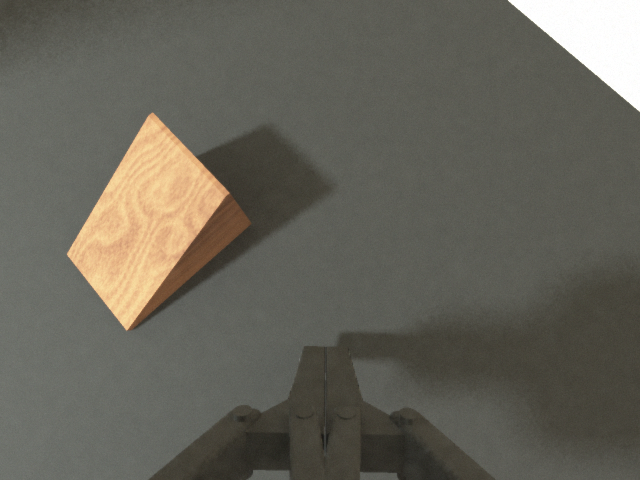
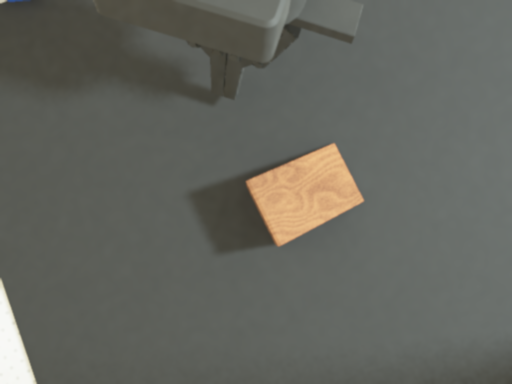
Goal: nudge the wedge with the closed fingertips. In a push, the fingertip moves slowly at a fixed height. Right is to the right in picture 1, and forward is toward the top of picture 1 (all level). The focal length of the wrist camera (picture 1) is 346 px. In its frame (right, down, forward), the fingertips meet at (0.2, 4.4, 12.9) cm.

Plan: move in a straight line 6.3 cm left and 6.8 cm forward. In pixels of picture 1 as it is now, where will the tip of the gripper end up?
(174, 189)

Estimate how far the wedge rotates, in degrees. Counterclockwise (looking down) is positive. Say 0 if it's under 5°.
33

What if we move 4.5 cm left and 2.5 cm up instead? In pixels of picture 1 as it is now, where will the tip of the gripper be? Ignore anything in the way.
(178, 366)

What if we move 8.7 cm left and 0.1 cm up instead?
(91, 358)

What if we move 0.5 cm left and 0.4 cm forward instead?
(311, 348)

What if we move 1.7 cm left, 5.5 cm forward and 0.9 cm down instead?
(285, 223)
